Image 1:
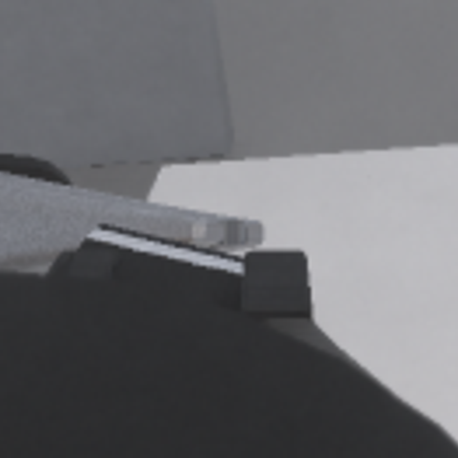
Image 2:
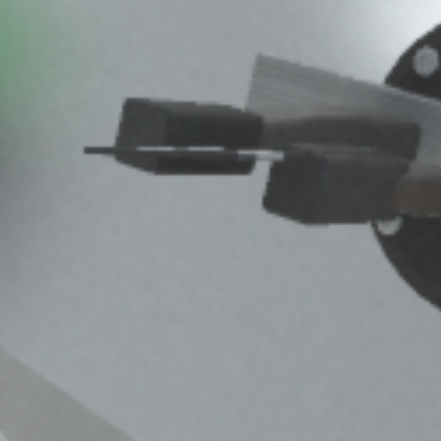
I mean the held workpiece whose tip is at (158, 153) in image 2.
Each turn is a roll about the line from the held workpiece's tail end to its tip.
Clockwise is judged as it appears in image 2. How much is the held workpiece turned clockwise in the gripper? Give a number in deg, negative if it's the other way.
-13
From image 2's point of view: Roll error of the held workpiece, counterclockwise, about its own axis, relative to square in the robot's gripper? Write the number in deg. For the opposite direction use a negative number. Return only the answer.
13
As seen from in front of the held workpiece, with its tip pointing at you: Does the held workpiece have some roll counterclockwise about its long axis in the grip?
Yes
